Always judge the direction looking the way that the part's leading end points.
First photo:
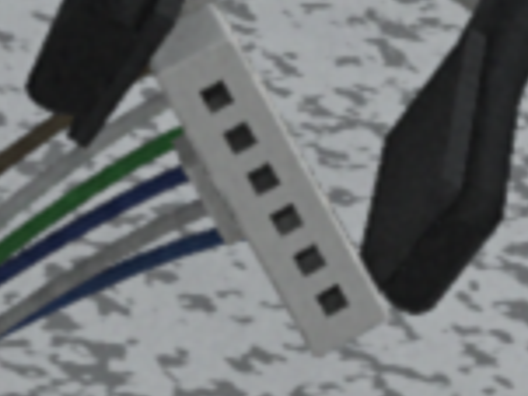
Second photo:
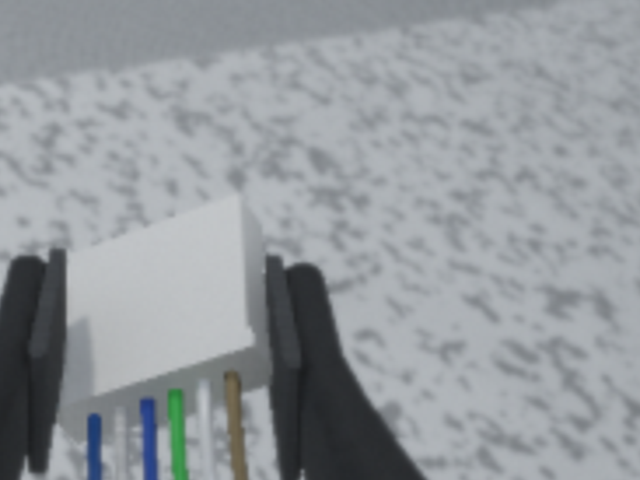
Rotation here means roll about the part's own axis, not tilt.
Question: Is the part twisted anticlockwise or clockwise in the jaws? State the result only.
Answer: Anticlockwise
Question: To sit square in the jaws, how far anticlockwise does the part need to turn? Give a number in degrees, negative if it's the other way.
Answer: -30
